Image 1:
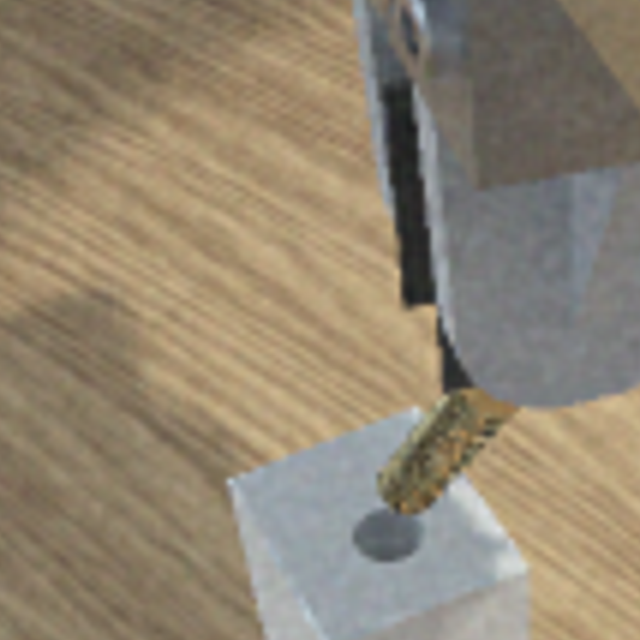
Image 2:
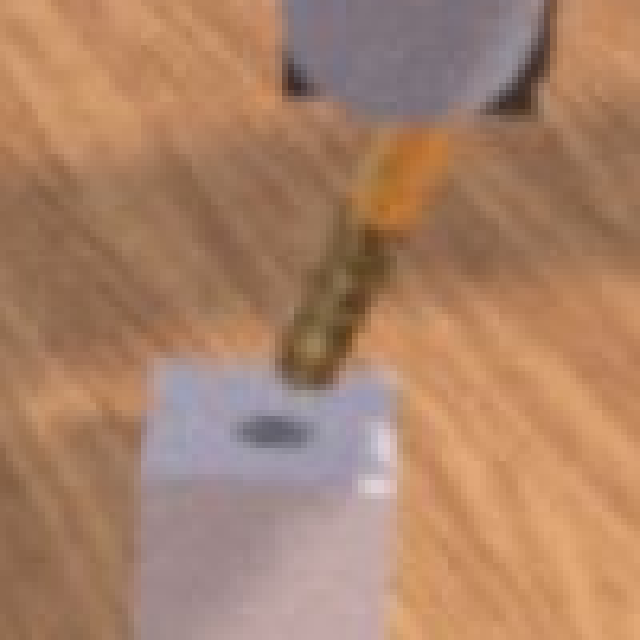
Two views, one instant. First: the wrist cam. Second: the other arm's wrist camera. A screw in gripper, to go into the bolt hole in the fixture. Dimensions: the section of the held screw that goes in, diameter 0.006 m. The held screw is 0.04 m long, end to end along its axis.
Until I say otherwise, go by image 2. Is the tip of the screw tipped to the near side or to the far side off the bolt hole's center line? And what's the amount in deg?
Far side, 24°

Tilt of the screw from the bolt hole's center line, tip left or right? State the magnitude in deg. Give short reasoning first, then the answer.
Tip at (302,370)
20 mm back along its center line: (382,207)
If it were straight, that would be at (316,144)
The difference has a component of 68.7 px right
At about 12.45 px/mm, that's 68.7 / 12.45 = 5.5 mm
Its top leans asin(5.5 / 20) = 16° that way, so its tip points left
=> Left, 16°

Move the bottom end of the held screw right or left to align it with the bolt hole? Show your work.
Tip at (302,370), bolt hole at (276,432)
Gap along the axis ≈ 6.1 mm
Pushed straight in, it lands at (298,436)
Its miss has a component of 22.9 px right
Scale that way ≈ 11.78 px/mm
Offset = 22.9 / 11.78 = 1.9 mm
=> Left
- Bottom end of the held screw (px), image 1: (404,489)
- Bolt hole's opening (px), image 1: (388,534)
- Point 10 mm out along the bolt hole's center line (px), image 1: (380,466)
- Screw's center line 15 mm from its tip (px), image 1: (466,416)
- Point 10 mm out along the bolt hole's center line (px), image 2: (282,324)
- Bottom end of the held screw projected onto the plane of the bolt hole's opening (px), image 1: (409,531)

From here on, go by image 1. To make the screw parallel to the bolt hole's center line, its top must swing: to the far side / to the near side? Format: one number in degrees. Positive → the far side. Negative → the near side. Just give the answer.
17
